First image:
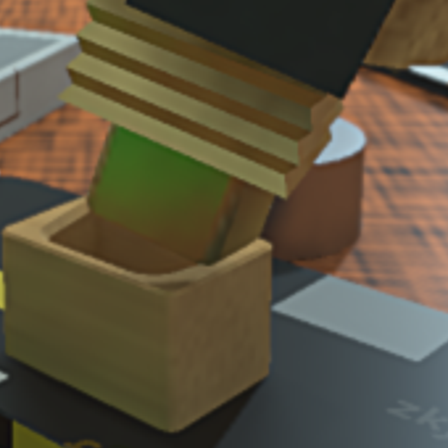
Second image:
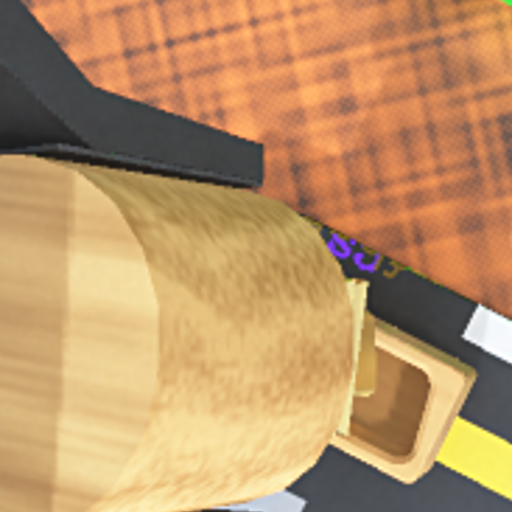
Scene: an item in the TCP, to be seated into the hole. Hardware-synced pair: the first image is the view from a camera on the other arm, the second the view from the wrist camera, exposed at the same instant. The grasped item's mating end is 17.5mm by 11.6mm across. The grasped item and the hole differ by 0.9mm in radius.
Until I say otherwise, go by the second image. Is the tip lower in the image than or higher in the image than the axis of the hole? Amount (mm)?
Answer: higher, 6.9 mm
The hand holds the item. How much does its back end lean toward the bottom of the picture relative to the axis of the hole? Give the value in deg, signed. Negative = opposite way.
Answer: -1
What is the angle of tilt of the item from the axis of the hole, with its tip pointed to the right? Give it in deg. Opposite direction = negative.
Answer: 17
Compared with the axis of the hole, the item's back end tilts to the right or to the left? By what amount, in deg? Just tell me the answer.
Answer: left, 17°
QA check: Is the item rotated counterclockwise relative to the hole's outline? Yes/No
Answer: Yes
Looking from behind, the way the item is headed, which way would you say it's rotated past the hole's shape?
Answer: Counterclockwise.
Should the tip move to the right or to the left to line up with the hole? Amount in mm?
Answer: right, 4.4 mm
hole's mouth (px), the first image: (132, 235)
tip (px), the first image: (162, 220)
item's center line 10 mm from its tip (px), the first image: (192, 134)
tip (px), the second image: (329, 345)
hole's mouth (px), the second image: (366, 392)
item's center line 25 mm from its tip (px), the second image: (224, 345)
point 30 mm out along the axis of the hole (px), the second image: (317, 406)
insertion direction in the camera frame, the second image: [0.08, -0.02, 1.00]
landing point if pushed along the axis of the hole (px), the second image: (336, 345)
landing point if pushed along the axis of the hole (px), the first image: (162, 265)
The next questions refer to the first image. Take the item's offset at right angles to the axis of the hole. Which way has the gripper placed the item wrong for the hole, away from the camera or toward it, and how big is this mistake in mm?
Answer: Toward the camera, 7.6 mm.
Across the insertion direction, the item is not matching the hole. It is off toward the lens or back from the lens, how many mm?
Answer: Toward the lens, 7.6 mm.
